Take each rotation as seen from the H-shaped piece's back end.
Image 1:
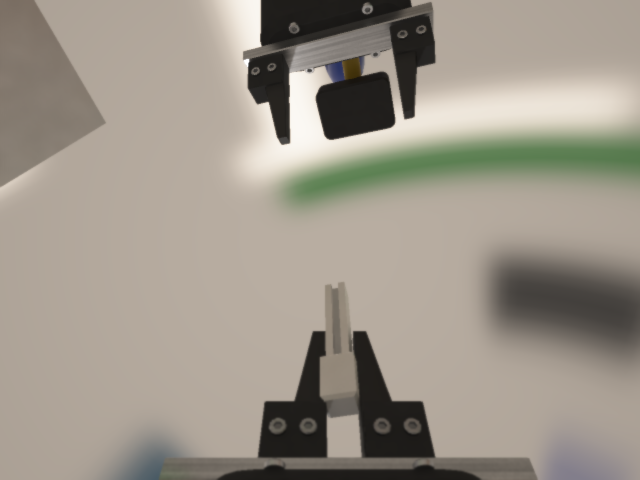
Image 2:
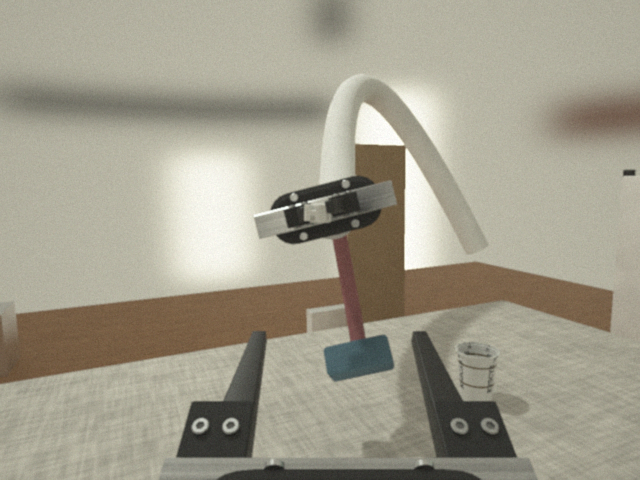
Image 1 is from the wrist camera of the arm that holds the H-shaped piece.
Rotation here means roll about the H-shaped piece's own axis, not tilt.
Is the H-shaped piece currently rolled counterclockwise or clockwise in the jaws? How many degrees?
counterclockwise, 14°
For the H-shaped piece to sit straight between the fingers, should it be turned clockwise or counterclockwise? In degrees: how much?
clockwise, 14°
